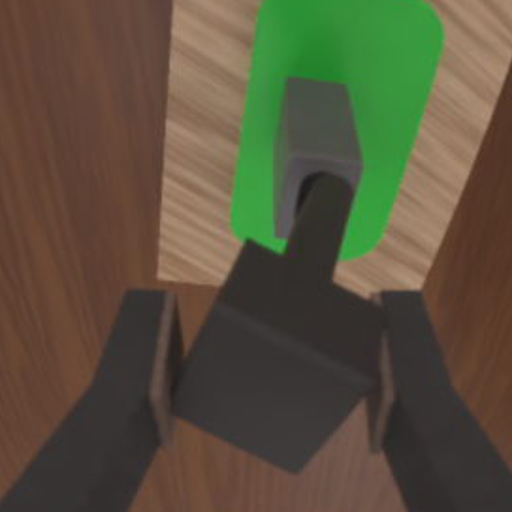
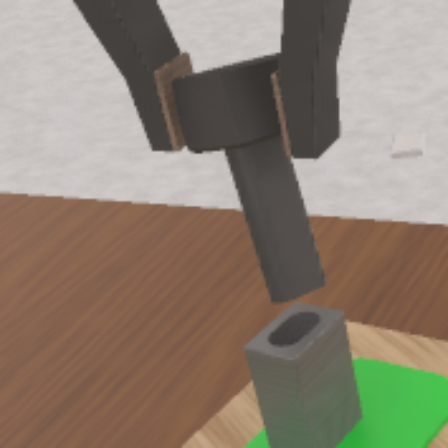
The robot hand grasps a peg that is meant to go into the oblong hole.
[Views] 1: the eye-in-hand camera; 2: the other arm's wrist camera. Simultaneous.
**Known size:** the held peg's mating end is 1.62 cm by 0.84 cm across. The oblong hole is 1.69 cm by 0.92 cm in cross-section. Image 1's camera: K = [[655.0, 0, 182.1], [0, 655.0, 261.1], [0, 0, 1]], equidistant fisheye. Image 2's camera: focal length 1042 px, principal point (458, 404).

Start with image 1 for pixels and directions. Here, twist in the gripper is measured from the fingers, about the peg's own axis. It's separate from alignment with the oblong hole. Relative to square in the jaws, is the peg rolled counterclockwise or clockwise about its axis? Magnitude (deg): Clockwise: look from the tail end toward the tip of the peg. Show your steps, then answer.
Across its tip, its midline runs from (305, 198) to (342, 218)
Square in the fingers, that would run from (303, 206) to (344, 210)
So it's rolled about 24° clockwise
So: 24° clockwise

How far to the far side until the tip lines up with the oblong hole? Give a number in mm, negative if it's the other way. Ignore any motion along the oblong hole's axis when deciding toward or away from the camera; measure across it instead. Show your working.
Image 1: tip at (324, 208), oblong hole at (317, 203)
Image 2: tip at (299, 292), oblong hole at (294, 328)
Let g be the gap along the axis, d the offset away from image 1's camera, and s the offset to the right in image 1
s ≈ 1.3 mm
In image 1 it looks 1.2 mm out along the axis: 0.62 g + 0.78 d - 0.01 s = 1.2
In image 2 it looks 8.8 mm out along the axis: 0.86 g - 0.47 d - 0.22 s = 8.8
Solving: g = 8.0 mm, d = -4.8 mm
So: 4.8

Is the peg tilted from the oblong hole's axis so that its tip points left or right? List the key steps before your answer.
Tip at (324, 208)
50 mm back along its center line: (269, 369)
If it were straight, that would be at (340, 421)
The difference has a component of 65.3 px left
At about 6.92 px/mm, that's 65.3 / 6.92 = 9.4 mm
Its tail end leans asin(9.4 / 50) = 11° that way, so its tip points right
So: right

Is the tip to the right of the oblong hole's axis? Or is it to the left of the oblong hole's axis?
right

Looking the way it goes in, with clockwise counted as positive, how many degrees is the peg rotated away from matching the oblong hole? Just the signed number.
+14

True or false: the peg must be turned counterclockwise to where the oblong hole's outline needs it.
True

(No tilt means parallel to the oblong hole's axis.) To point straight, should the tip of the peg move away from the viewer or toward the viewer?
toward

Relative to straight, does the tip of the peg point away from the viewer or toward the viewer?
away

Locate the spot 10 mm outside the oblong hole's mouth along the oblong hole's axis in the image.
(319, 233)

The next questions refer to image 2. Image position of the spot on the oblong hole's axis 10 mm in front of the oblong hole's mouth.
(286, 295)

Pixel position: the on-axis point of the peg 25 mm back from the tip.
(270, 196)

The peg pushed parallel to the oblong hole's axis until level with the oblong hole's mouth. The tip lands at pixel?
(305, 318)

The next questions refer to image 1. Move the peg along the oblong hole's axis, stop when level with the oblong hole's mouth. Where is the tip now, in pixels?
(321, 184)

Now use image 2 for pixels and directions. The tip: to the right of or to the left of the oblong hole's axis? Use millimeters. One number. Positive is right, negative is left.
3.2
